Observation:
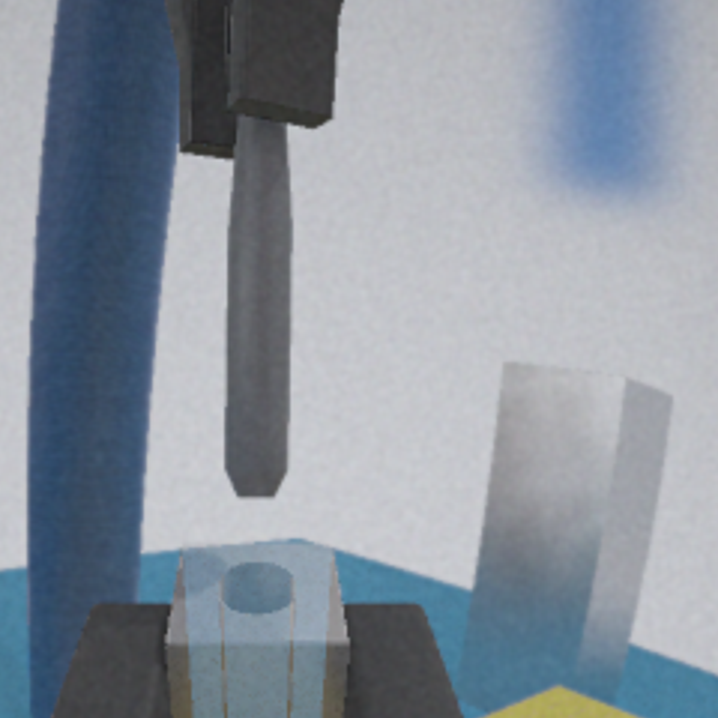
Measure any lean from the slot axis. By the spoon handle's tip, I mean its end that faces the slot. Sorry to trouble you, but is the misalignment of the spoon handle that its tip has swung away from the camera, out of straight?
No
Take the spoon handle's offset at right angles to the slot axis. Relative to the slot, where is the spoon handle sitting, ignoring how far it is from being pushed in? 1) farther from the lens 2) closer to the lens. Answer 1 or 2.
1
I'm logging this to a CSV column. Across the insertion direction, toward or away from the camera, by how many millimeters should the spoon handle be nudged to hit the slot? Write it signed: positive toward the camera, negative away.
8
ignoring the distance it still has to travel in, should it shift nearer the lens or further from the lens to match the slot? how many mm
nearer the lens, 8 mm
